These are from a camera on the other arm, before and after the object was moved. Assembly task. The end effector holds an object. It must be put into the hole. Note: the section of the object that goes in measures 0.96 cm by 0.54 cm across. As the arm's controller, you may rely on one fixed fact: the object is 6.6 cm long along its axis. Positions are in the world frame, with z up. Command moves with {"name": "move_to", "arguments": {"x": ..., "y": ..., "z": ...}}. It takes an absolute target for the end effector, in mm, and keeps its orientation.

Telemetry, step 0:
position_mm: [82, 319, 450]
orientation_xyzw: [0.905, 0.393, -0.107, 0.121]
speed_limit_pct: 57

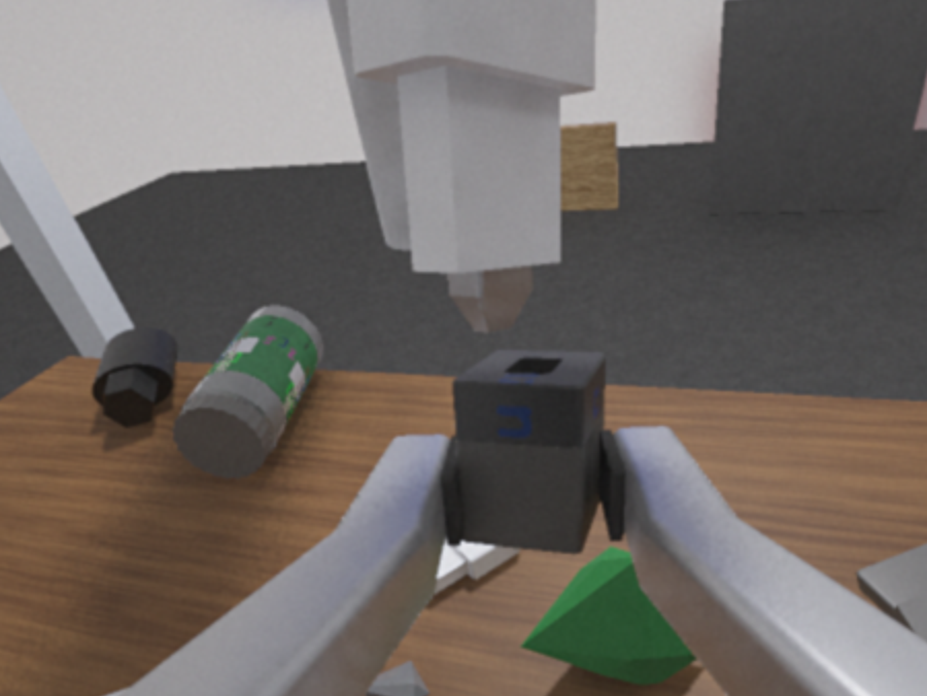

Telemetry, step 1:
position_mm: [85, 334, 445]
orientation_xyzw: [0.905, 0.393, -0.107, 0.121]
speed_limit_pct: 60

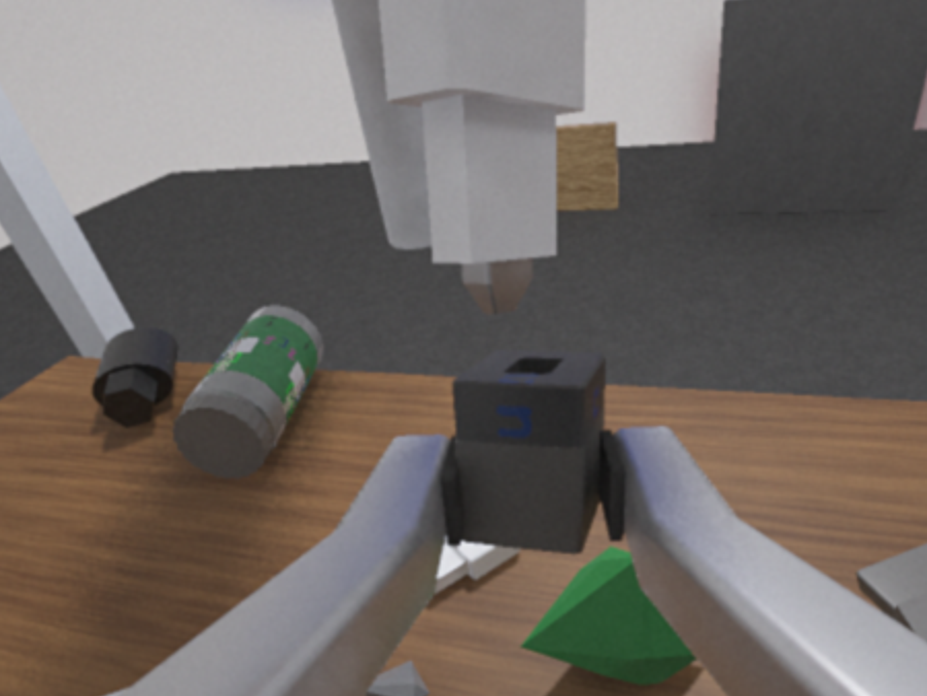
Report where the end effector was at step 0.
[82, 319, 450]
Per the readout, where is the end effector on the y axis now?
334
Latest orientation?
[0.905, 0.393, -0.107, 0.121]
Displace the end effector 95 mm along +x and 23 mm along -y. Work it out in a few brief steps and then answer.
Now at [85, 334, 445]
Move by [95, -23, 0]
x: 85 + 95 = 180
y: 334 - 23 = 311
z: 445 + 0 = 445
So: {"name": "move_to", "arguments": {"x": 180, "y": 311, "z": 445}}
